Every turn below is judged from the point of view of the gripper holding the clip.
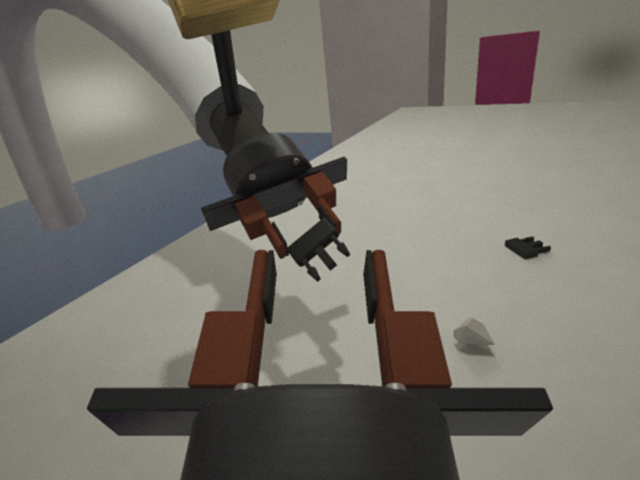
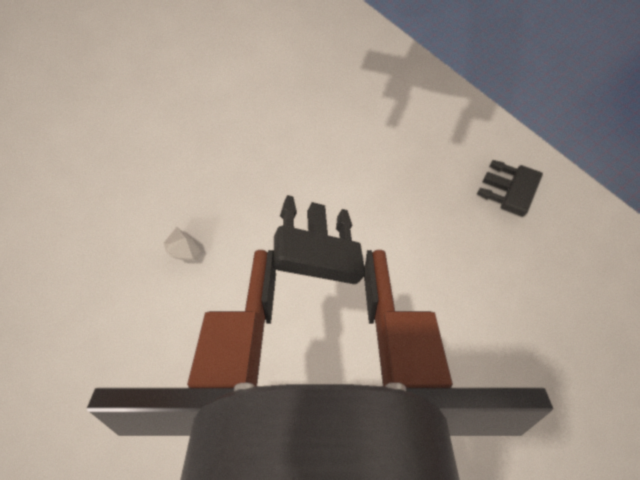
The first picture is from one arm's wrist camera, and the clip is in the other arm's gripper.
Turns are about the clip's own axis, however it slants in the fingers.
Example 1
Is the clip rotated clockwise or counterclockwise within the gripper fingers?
Clockwise
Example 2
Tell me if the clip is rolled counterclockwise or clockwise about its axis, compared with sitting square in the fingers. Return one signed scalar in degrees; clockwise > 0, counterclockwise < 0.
22
